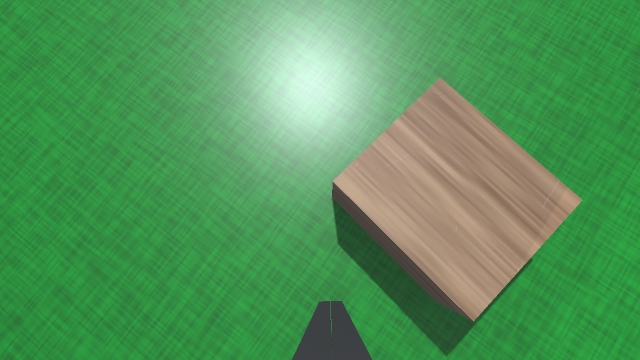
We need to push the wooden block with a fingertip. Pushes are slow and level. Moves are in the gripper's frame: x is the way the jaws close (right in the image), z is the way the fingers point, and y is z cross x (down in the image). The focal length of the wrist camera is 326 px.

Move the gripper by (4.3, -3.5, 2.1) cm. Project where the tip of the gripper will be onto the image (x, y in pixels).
(435, 202)

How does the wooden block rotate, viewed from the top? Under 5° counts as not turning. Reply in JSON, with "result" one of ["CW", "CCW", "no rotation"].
{"result": "no rotation"}

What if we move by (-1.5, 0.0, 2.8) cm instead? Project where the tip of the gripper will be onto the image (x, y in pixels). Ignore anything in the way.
(296, 267)

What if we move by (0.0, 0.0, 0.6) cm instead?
(330, 300)
